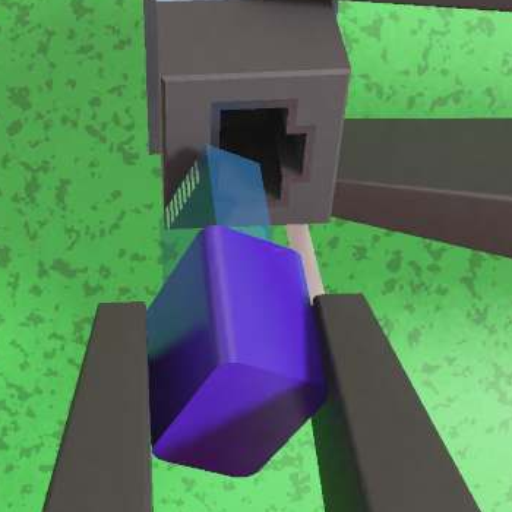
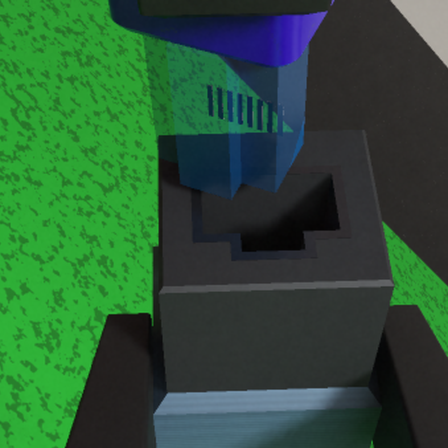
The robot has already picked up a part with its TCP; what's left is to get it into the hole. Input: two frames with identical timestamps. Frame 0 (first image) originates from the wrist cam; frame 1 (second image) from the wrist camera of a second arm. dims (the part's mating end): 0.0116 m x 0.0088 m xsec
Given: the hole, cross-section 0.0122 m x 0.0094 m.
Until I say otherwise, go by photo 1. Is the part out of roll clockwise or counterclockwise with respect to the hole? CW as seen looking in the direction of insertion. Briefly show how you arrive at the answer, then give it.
Across its leading end, its midline runs from (172, 179) to (241, 203)
Matched to the hole, that would run from (168, 193) to (246, 189)
So it's rolled about 27° clockwise
=> clockwise

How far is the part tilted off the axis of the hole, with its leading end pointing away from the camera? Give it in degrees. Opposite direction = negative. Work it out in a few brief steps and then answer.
Leading end at (207, 191)
30 mm back along its center line: (234, 401)
If it were straight, that would be at (227, 393)
The difference has a component of 9.9 px away from the camera
At about 7.06 px/mm, that's 9.9 / 7.06 = 1.4 mm
Its back end leans asin(1.4 / 30) = 3° that way, so its leading end points toward the camera
=> -3

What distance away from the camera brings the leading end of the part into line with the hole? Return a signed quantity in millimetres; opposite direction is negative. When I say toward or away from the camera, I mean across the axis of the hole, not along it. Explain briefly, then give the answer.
Photo 1: leading end at (207, 191), hole at (251, 156)
Photo 2: leading end at (231, 153), hole at (268, 203)
Let g be the gap along the axis, d the offset away from photo 1's camera, and s the offset to the right in photo 1
s ≈ -5.3 mm
In photo 1 it looks 2.8 mm out along the axis: 0.59 g + 0.81 d + 0.03 s = 2.8
In photo 2 it looks 4.3 mm out along the axis: 0.71 g - 0.18 d - 0.68 s = 4.3
Solving: g = 1.6 mm, d = 2.5 mm
=> -2.5

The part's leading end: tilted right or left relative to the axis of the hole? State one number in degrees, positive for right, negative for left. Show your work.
Leading end at (207, 191)
30 mm back along its center line: (234, 401)
If it were straight, that would be at (227, 393)
The difference has a component of 5.7 px right
At about 10.88 px/mm, that's 5.7 / 10.88 = 0.5 mm
Its back end leans asin(0.5 / 30) = 1° that way, so its leading end points left
=> -1

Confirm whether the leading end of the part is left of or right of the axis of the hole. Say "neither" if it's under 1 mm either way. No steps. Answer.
left

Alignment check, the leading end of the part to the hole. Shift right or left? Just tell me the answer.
right
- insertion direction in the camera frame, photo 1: [-0.02, -0.76, 0.65]
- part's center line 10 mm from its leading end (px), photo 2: (227, 61)
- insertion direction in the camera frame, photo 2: [0.00, 0.53, 0.85]
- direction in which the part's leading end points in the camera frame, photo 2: [0.05, 0.51, 0.86]
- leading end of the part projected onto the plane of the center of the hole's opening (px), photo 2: (230, 165)
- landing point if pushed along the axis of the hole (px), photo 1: (206, 182)
